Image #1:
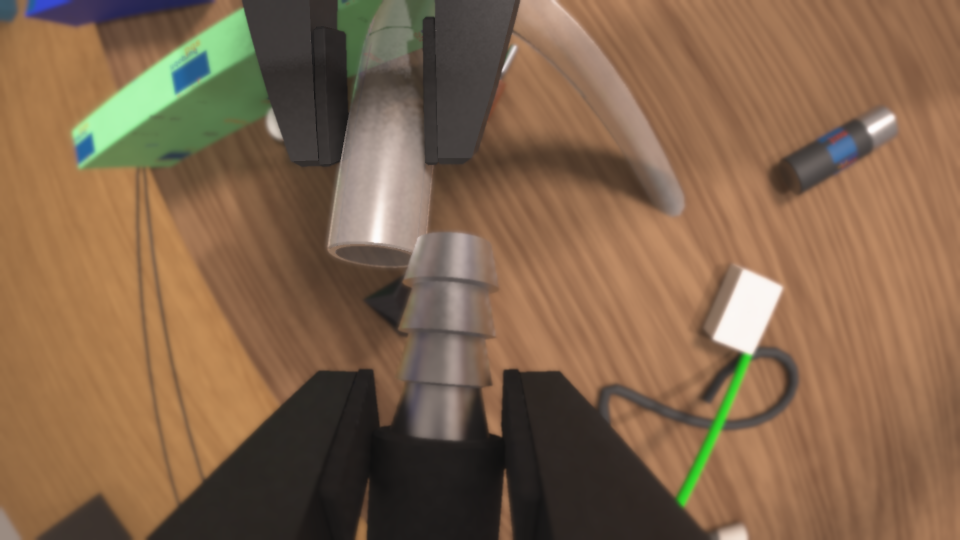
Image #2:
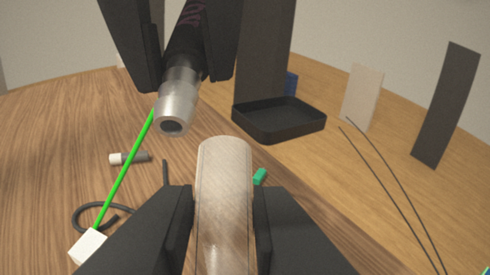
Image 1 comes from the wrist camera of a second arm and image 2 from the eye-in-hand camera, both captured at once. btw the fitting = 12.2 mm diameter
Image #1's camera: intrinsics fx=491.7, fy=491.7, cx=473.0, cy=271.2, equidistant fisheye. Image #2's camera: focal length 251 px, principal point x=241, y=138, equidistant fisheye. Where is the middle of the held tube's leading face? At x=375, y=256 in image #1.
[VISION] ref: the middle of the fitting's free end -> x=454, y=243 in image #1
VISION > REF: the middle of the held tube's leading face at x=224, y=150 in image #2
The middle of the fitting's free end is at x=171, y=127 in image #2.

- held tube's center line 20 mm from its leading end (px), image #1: x=390, y=140
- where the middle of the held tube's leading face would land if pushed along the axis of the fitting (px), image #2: x=225, y=149
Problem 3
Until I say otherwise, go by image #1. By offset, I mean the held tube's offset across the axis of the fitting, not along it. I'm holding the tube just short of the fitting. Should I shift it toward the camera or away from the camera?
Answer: I should shift it toward the camera.
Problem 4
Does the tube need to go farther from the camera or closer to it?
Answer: Closer to the camera, by 13.4 mm.
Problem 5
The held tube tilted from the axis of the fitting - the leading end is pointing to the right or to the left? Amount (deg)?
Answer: 0.6° right
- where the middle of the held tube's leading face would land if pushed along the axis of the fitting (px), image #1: x=375, y=258
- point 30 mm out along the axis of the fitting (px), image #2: x=152, y=243
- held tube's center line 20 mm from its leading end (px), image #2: x=223, y=217
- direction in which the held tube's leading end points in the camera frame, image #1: [-0.06, 0.98, -0.21]
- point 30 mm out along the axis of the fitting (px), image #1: x=471, y=53
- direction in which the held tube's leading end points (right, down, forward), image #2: [-0.01, -0.82, 0.58]
